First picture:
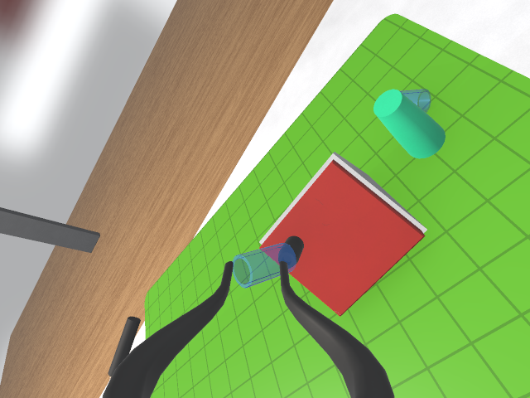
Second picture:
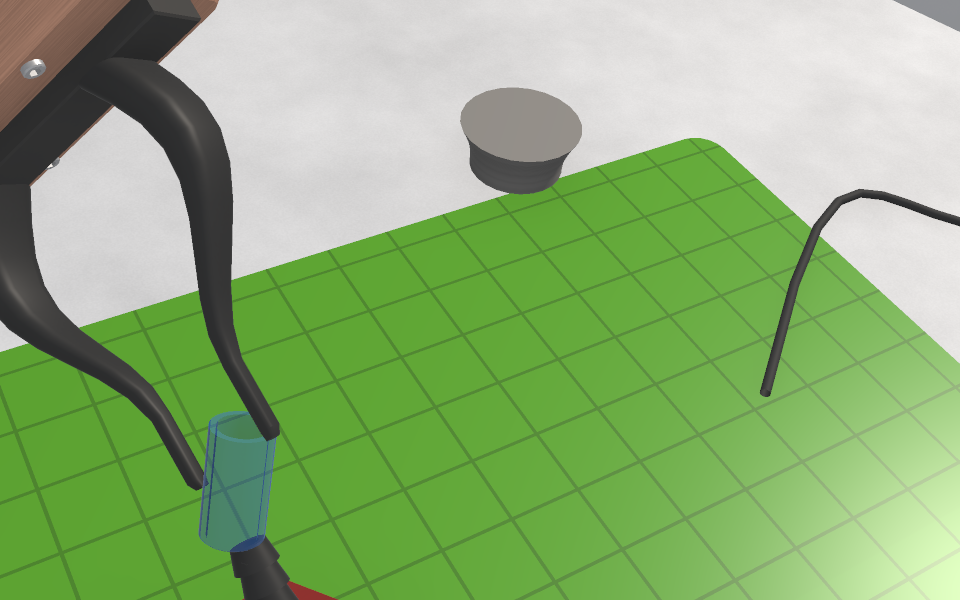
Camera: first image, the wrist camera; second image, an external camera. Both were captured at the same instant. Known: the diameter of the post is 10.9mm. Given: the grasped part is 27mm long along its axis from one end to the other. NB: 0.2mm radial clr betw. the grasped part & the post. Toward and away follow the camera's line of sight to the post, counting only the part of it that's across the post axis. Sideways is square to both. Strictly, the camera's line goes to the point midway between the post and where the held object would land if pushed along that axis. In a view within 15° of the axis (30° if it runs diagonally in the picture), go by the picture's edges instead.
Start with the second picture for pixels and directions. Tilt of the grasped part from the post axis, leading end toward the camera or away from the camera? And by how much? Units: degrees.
Away, 24°
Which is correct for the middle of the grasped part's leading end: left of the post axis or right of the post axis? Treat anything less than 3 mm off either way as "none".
none
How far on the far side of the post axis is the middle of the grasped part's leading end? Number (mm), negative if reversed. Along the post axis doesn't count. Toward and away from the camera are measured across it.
-2
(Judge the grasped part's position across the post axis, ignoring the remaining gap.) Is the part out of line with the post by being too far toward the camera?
Yes
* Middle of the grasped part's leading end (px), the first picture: [285, 257]
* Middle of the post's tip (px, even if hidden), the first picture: [286, 260]
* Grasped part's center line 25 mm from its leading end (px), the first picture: [245, 270]
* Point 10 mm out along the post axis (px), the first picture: [282, 268]
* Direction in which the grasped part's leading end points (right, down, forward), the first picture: [0.75, -0.11, 0.65]
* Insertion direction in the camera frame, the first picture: [0.25, -0.21, 0.95]
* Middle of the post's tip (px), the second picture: [247, 543]
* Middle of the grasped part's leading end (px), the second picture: [231, 534]
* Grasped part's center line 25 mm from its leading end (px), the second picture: [242, 433]
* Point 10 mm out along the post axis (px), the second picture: [229, 503]
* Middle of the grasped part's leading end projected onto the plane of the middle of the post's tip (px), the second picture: [238, 550]
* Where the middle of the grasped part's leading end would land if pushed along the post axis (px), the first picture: [287, 254]
